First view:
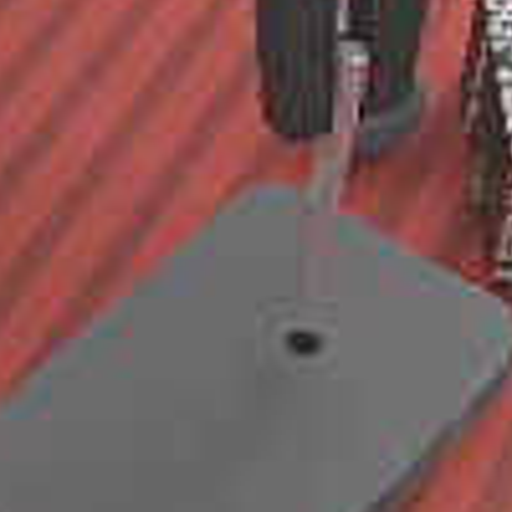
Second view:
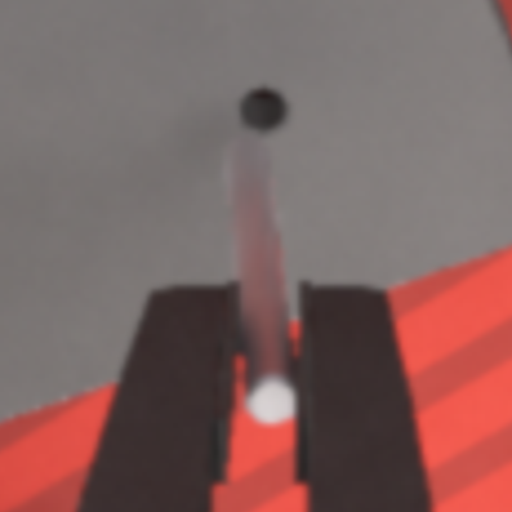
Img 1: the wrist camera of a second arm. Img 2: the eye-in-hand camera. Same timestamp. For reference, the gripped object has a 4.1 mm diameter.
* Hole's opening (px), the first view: (304, 340)
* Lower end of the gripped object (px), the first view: (301, 302)
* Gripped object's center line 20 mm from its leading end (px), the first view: (325, 183)
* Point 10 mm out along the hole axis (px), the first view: (311, 287)
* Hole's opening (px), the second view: (263, 111)
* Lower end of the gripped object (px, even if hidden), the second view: (246, 153)
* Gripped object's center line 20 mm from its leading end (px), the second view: (258, 264)
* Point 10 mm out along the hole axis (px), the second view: (260, 164)
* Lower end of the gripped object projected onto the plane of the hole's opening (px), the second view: (249, 112)
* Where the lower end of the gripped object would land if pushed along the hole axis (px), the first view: (296, 344)

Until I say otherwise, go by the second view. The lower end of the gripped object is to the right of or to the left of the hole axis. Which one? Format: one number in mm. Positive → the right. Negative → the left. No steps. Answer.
-1.3

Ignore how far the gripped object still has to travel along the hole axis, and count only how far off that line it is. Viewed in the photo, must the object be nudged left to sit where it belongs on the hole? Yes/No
No

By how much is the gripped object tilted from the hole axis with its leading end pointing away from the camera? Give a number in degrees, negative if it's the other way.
+2.1

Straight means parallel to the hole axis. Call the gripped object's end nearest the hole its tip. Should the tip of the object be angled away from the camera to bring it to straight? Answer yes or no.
no

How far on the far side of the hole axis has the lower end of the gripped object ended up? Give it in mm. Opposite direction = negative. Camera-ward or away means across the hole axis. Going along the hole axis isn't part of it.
+0.2

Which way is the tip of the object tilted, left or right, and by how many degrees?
Left, 4.7 degrees

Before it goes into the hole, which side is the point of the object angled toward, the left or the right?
It's angled toward the left.
